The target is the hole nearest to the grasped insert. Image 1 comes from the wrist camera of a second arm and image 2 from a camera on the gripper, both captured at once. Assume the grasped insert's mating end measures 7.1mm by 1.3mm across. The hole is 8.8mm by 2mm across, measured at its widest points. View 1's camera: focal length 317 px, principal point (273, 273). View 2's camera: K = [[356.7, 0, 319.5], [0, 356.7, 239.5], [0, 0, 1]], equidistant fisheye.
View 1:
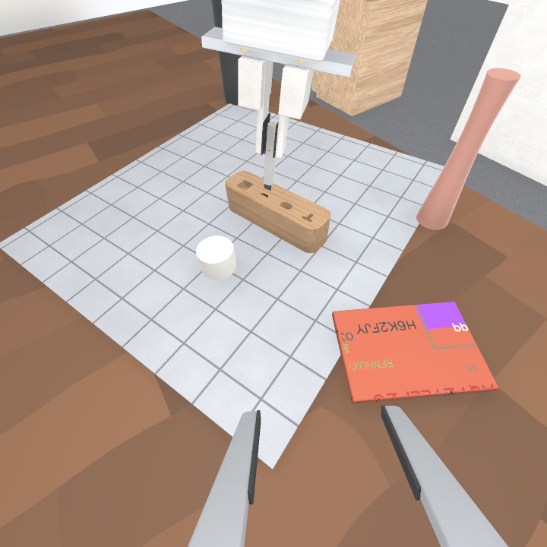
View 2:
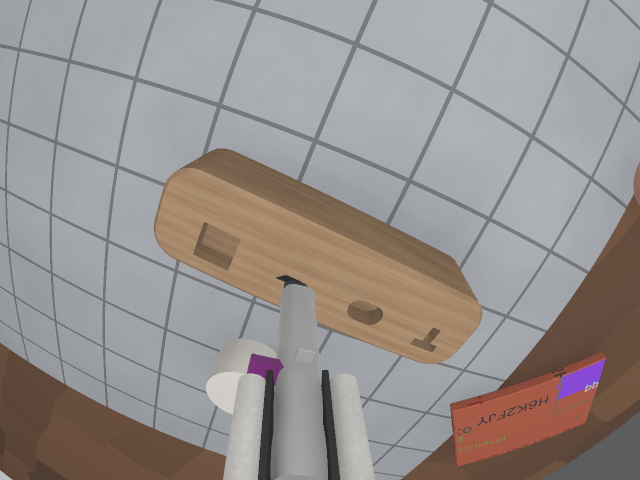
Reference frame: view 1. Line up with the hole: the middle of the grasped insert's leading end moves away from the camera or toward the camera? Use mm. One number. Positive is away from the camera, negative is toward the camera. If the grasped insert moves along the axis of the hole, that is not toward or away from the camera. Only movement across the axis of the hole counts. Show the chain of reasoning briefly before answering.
View 1: leading end at (267, 189), hole at (265, 194)
View 2: leading end at (297, 283), hole at (292, 281)
Let g be the gap along the axis, d the offset away from view 1's camera, and s the offset to the right in view 1
s ≈ 2.6 mm
In view 1 it looks 4.8 mm out along the axis: 0.79 g + 0.62 d = 4.8
In view 2 it looks 0.3 mm out along the axis: 0.53 g - 0.74 d - 0.41 s = 0.3
Solving: g = 4.8 mm, d = 1.6 mm
Answer: -1.6

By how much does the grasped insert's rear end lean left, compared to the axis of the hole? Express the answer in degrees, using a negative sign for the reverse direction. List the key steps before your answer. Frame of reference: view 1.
Leading end at (267, 189)
50 mm back along its center line: (272, 134)
If it were straight, that would be at (265, 134)
The difference has a component of 7.3 px right
At about 1.34 px/mm, that's 7.3 / 1.34 = 5.4 mm
Its rear end leans asin(5.4 / 50) = 6° that way, so its leading end points left
Answer: -6

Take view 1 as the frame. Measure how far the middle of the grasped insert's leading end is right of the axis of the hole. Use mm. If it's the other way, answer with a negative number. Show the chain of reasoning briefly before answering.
Leading end at (267, 189), hole at (265, 194)
Gap along the axis ≈ 4.8 mm
Pushed straight in, it lands at (267, 193)
Its miss has a component of 3.0 px right
Scale that way ≈ 1.13 px/mm
Offset = 3.0 / 1.13 = 2.7 mm
Answer: 2.7

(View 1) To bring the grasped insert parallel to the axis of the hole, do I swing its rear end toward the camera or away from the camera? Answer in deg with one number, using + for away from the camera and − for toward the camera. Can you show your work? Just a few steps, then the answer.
Leading end at (267, 189)
50 mm back along its center line: (272, 134)
If it were straight, that would be at (265, 134)
The difference has a component of 0.4 px toward the camera
At about 0.69 px/mm, that's 0.4 / 0.69 = 0.6 mm
Its rear end leans asin(0.6 / 50) = 1° that way, so its leading end points away from the camera
Answer: 1

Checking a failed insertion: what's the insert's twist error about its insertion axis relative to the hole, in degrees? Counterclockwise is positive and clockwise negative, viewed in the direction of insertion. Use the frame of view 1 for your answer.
9°

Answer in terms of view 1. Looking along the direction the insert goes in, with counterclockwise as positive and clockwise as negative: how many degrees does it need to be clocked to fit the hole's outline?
-9°
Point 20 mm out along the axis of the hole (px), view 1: (263, 175)
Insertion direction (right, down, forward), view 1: [0.02, 0.62, 0.79]
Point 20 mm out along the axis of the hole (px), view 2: (282, 325)
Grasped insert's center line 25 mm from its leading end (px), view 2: (297, 344)
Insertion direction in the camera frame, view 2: [0.05, -0.42, 0.91]
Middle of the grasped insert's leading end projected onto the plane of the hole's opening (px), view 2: (299, 274)

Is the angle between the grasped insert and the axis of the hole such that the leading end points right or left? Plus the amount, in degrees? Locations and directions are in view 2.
6° left

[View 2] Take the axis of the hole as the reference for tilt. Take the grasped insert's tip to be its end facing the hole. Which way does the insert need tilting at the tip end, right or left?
Right

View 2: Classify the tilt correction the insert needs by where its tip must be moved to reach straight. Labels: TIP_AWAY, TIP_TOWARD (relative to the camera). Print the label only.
TIP_TOWARD

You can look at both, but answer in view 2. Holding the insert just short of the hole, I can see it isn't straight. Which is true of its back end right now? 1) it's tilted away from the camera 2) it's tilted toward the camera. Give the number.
2

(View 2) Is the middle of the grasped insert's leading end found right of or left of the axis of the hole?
Right
